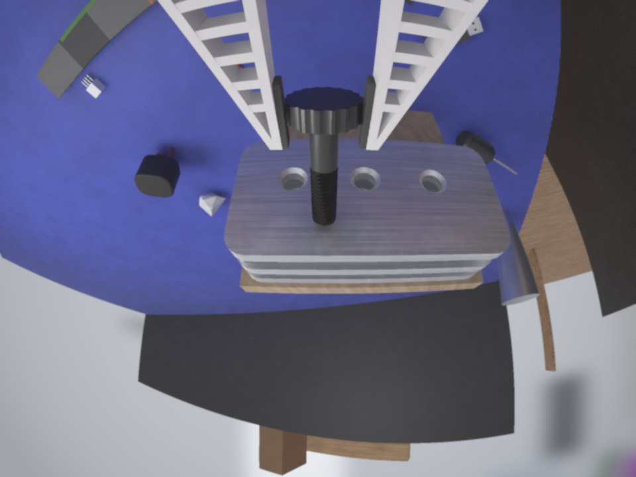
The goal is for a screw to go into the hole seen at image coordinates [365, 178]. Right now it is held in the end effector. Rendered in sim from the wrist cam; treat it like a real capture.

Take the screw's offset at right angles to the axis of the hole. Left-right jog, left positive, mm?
-16.2 mm
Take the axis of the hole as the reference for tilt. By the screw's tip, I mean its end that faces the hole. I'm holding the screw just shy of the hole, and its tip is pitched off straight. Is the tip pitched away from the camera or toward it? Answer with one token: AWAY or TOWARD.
TOWARD
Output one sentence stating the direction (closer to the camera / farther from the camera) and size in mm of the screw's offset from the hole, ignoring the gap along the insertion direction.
The screw is 25.0 mm closer to the camera.
